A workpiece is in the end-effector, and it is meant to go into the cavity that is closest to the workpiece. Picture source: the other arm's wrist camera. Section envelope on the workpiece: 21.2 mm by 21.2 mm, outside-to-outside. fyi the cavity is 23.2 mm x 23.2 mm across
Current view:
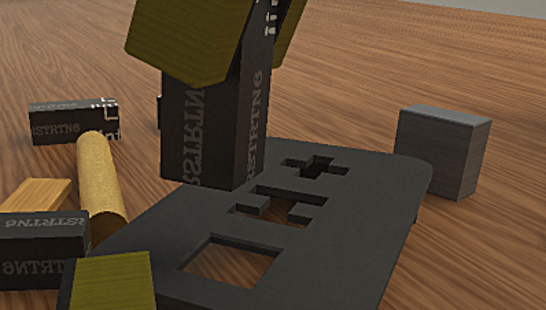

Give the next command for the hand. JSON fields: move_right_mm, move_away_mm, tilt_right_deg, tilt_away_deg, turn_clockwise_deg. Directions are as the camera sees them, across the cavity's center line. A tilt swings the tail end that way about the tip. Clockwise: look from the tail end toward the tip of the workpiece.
{"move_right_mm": 5.0, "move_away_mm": -2.0, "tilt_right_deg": -2, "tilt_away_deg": -5, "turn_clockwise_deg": 0}
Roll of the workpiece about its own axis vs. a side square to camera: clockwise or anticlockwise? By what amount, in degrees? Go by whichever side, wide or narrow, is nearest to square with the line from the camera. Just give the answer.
25° clockwise
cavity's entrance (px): (229, 258)
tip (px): (212, 176)
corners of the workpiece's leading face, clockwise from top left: (163, 179), (197, 162), (259, 173), (231, 192)
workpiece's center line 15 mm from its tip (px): (215, 121)
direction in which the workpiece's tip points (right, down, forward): [-0.03, 0.92, 0.39]
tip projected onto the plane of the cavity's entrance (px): (212, 254)
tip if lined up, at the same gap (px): (230, 179)
